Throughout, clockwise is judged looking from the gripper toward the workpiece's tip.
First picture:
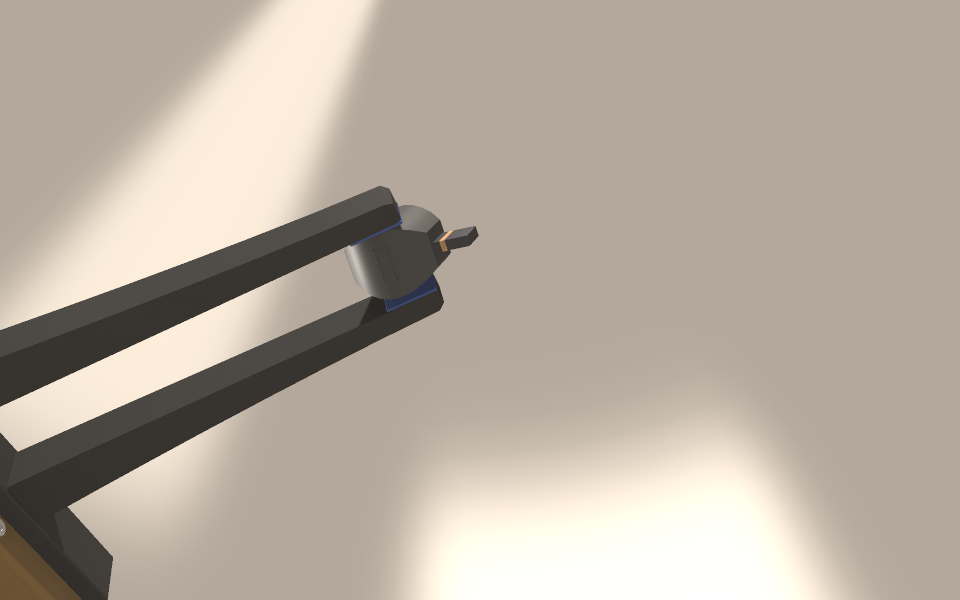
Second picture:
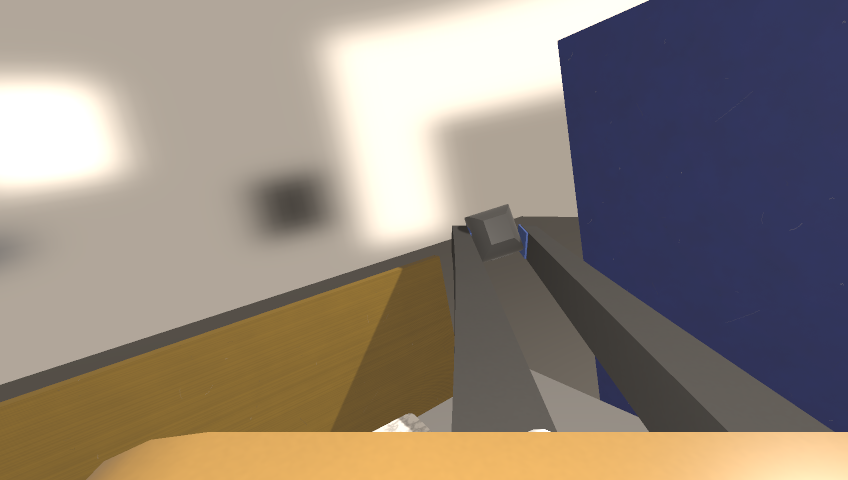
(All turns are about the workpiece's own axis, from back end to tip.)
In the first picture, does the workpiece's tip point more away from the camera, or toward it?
toward

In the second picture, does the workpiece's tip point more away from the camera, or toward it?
away

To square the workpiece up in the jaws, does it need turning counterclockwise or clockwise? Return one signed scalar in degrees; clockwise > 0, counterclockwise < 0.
18
